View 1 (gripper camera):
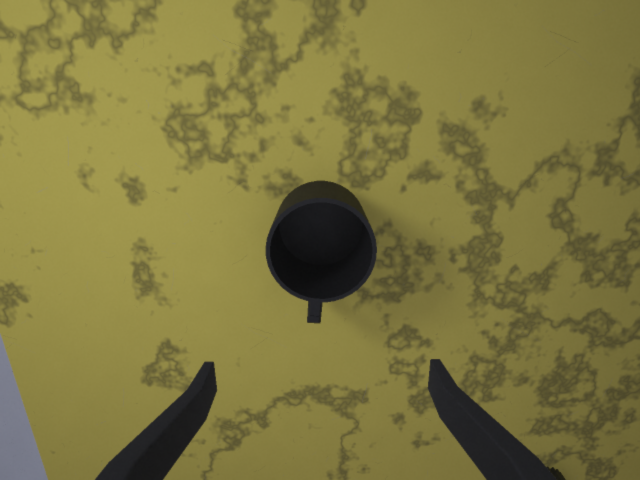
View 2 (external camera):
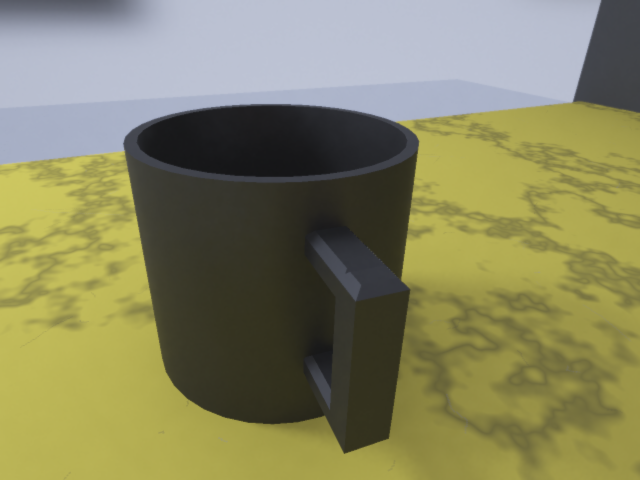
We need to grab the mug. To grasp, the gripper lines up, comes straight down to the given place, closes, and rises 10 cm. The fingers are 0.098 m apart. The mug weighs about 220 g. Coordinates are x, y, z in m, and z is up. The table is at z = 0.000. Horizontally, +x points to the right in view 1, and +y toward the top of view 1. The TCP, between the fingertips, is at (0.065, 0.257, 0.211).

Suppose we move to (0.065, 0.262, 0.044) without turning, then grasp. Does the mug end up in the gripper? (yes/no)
yes

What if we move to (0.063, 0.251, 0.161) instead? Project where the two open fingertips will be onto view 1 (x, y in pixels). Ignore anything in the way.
(234, 329) and (400, 328)

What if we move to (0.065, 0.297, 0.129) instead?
(243, 239) and (399, 237)

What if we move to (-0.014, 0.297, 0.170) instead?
(80, 263) and (265, 261)

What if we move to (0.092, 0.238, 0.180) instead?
(281, 370) and (458, 368)
